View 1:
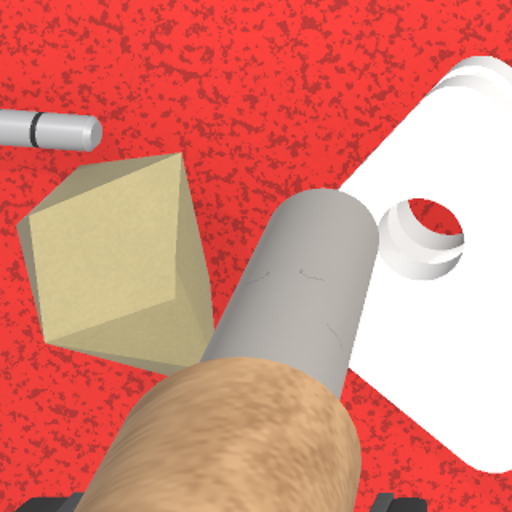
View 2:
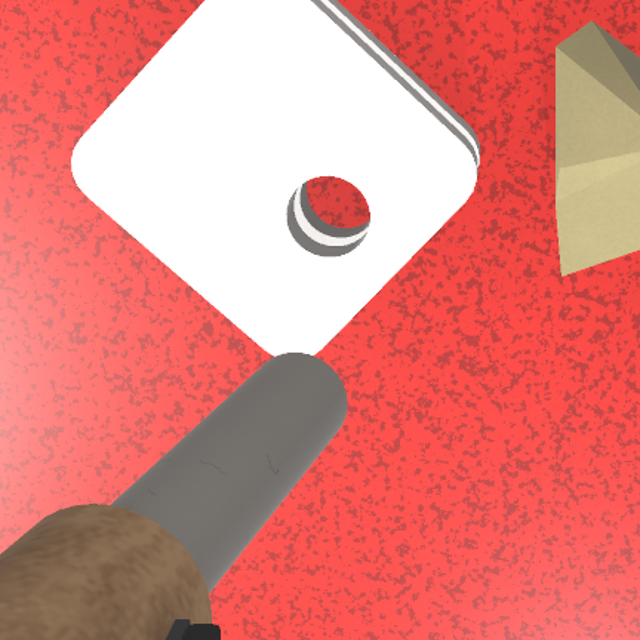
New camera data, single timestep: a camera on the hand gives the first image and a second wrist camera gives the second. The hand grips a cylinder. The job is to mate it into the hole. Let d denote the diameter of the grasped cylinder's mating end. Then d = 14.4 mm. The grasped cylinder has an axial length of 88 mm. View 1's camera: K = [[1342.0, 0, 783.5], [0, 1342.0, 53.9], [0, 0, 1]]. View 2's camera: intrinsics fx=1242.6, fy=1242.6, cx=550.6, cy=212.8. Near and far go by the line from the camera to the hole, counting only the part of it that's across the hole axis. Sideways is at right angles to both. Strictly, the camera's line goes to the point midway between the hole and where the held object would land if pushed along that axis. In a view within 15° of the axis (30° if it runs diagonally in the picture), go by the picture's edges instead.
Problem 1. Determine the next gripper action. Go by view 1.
Swing the cylinder's back end 9.6 degrees left, pivoting on its tip. Shift the cylinder 2 mm right and 17 mm down in the image. Then push it straight in.
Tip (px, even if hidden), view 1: [323, 237]
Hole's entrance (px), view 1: [420, 240]
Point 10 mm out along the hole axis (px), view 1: [405, 262]
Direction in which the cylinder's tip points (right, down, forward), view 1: [-0.19, -0.23, 0.95]
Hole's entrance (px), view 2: [328, 216]
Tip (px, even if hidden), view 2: [300, 398]
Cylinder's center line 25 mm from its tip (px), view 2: [234, 469]
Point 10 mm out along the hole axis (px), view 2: [319, 230]
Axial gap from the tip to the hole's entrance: 43 mm
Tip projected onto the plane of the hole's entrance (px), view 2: [341, 308]
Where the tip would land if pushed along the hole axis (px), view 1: [403, 143]
